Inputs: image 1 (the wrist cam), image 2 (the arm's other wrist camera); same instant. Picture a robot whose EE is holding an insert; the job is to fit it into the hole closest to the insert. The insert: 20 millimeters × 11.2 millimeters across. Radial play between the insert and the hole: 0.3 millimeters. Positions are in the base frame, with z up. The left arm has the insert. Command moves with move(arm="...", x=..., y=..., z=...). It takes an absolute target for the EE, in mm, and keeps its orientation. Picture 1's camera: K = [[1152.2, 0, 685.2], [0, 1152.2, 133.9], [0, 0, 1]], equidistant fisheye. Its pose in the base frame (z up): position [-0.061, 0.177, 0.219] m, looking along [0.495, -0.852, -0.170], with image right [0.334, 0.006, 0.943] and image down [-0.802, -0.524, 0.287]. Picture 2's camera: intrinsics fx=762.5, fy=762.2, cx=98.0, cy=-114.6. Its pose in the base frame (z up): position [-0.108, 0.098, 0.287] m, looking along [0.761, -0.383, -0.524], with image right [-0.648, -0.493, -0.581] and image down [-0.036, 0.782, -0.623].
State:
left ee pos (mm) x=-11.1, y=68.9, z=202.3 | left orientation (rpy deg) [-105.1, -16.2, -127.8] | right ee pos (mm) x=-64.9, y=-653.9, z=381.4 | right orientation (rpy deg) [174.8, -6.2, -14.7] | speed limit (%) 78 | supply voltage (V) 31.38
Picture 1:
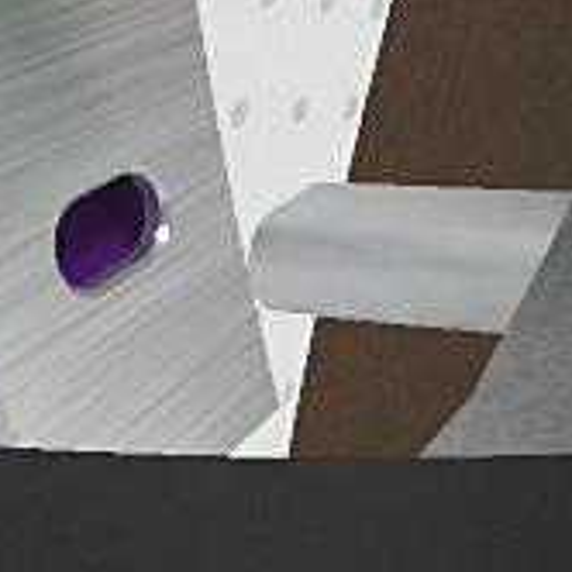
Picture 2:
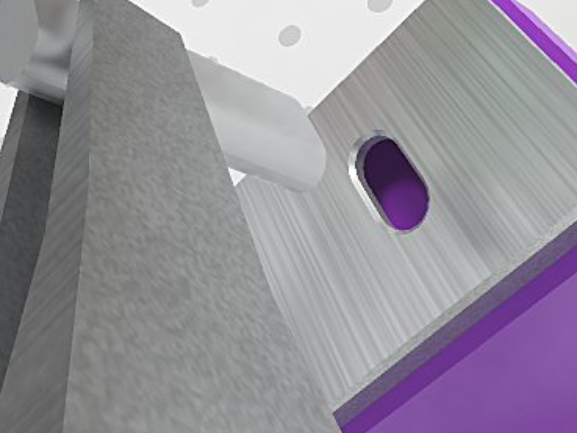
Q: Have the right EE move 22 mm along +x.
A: move(arm="right", x=-42.9, y=-653.9, z=381.4)

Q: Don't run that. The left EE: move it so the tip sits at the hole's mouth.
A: move(arm="left", x=-16.2, y=61.9, z=174.0)
